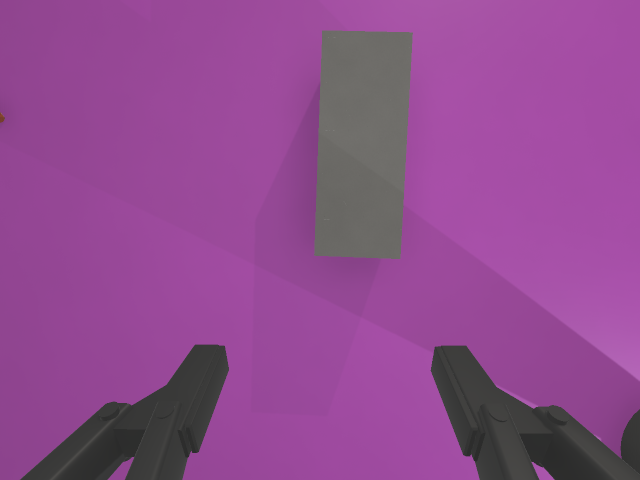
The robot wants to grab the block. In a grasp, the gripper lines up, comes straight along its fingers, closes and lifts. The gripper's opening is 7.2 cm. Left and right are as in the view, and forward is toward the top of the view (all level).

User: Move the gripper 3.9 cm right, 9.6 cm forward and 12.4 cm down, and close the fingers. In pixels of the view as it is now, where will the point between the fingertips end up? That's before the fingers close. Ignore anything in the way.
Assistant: (382, 154)

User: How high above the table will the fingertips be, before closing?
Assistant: 2.9 cm

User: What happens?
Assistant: A finger hits the block on the way in.

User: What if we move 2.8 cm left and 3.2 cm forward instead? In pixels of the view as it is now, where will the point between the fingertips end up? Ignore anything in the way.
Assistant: (247, 266)

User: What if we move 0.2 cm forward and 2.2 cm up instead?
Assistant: (329, 383)

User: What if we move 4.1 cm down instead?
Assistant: (328, 319)

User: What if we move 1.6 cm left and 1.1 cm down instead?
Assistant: (286, 344)
